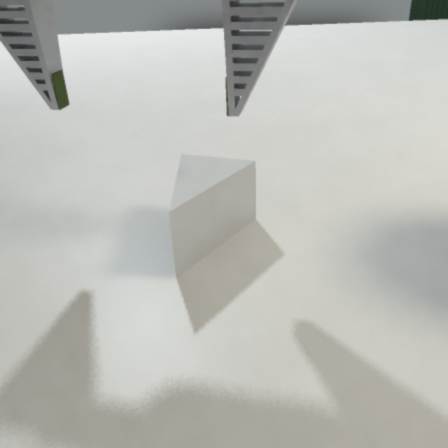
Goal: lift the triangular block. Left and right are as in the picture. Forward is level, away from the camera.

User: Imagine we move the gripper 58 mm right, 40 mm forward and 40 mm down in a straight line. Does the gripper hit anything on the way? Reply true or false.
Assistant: false
